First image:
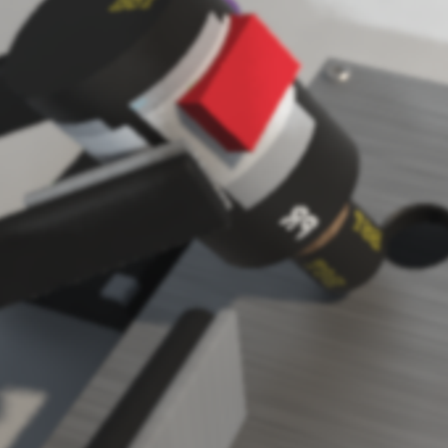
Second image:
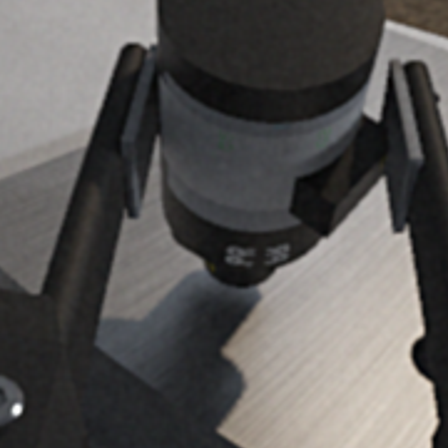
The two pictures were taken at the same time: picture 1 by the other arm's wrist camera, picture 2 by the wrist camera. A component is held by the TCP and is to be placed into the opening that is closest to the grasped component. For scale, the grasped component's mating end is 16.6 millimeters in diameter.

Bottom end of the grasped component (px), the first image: (353, 259)
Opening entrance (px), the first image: (419, 235)
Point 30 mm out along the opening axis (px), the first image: (403, 138)
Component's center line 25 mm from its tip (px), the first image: (279, 189)
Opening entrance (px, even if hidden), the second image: (209, 232)
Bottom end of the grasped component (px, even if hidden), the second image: (240, 255)
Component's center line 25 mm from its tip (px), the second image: (248, 192)
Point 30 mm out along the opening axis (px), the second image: (227, 121)
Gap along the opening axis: 5.7 mm
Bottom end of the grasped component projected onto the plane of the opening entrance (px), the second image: (236, 275)
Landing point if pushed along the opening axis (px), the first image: (357, 275)

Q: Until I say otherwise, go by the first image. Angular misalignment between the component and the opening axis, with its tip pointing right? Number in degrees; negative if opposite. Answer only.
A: 23.0

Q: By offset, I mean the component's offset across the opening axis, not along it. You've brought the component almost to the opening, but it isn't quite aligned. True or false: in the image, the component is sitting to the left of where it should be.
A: True

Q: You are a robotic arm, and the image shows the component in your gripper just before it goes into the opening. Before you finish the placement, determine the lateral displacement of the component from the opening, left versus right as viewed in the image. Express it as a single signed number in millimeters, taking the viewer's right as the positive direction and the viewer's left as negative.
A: -14.2 mm

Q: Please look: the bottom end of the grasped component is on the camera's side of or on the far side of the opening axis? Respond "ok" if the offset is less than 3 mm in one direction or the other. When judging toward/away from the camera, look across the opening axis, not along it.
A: Camera's side
